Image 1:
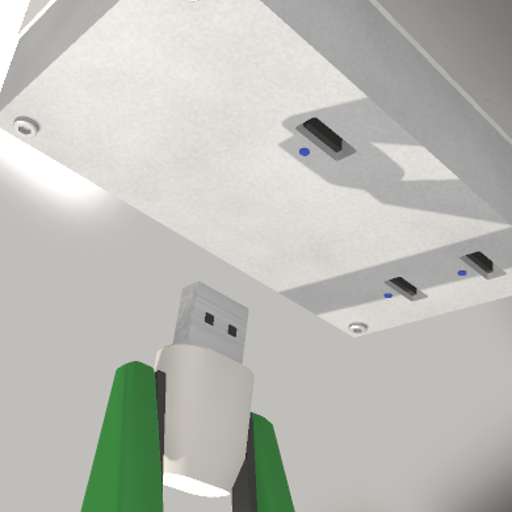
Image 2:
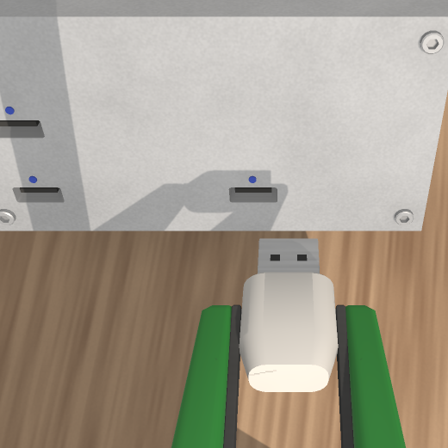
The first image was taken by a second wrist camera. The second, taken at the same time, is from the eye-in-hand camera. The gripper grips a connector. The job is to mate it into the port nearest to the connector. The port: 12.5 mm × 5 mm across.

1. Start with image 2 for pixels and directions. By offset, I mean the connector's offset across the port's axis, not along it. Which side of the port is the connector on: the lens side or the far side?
the lens side
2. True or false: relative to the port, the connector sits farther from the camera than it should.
False
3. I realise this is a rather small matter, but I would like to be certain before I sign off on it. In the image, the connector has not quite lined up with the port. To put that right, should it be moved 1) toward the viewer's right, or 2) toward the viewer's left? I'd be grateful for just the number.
2
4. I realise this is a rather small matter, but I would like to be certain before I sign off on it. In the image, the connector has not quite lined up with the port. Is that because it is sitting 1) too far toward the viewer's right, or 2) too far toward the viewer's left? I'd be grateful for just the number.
1
